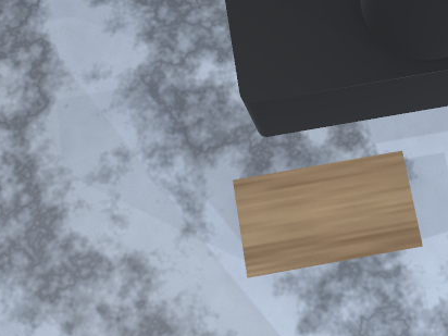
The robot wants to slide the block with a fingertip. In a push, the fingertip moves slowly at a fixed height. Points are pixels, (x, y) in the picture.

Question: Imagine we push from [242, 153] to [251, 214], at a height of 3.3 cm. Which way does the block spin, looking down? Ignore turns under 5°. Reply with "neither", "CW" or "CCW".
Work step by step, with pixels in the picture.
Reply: In the picture, it goes mostly down.
The center of mass is at [325, 218].
The push's line passes left of the center of mass.
Pushing down, left of the center of mass, turns it counterclockwise.
Answer: CCW
